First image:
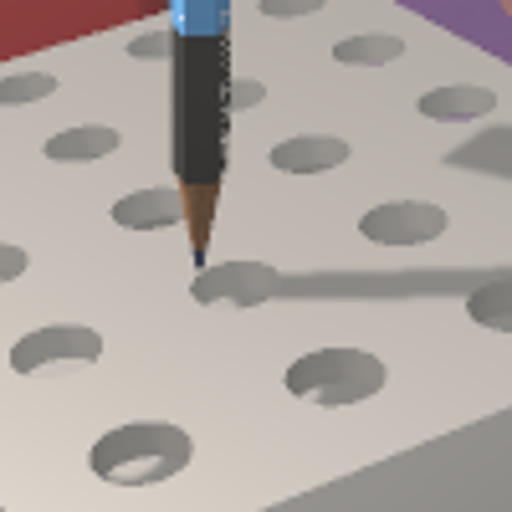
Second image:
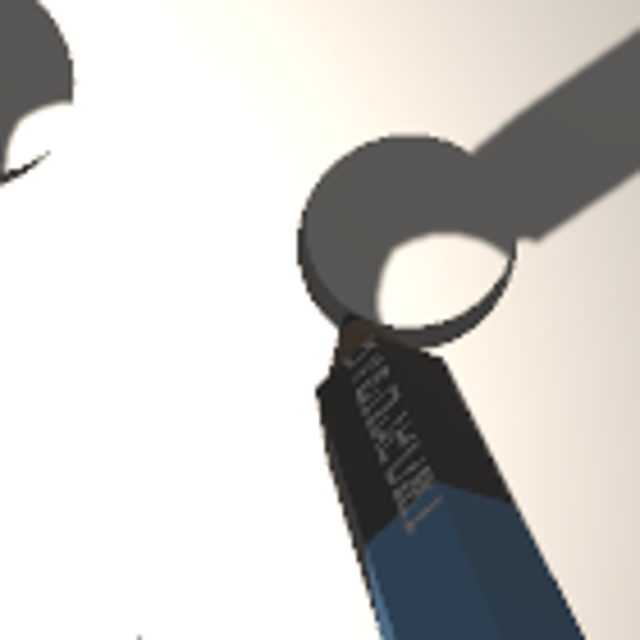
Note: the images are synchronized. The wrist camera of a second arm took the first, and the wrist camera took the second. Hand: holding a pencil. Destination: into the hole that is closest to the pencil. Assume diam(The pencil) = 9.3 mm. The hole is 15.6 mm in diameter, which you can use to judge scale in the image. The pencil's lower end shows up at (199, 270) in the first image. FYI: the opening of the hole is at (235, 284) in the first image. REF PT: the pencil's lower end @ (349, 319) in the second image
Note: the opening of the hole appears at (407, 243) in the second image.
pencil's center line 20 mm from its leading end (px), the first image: (199, 173)
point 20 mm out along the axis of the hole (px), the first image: (222, 180)
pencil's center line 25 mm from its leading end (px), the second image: (393, 430)
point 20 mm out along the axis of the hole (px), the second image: (392, 319)
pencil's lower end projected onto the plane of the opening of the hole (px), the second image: (353, 305)
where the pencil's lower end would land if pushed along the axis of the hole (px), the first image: (202, 289)

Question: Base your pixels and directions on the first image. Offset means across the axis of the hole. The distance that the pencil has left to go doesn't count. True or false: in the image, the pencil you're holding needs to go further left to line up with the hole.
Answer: False

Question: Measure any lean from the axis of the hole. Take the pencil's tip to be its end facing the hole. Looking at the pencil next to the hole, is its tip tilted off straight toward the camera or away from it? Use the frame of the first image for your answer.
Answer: Its tip is tilted off away from the camera.

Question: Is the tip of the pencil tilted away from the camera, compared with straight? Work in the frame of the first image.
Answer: Yes

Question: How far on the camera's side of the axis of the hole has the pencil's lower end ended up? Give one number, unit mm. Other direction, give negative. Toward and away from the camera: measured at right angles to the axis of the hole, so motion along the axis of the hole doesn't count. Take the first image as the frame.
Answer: 0.3

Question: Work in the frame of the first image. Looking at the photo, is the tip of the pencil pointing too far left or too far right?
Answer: It's pointing too far left.

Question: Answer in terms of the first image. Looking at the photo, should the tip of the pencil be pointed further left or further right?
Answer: It should be pointed further right.

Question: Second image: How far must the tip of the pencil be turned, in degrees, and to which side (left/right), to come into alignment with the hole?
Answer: 10 degrees, right

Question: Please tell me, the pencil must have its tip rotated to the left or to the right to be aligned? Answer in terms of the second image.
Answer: To the right.

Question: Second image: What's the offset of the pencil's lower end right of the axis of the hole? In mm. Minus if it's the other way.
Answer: -3.8

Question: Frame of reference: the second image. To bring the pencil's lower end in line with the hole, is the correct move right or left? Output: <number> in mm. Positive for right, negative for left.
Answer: 3.8

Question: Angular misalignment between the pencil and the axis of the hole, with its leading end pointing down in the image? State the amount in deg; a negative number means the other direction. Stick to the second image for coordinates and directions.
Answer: 0
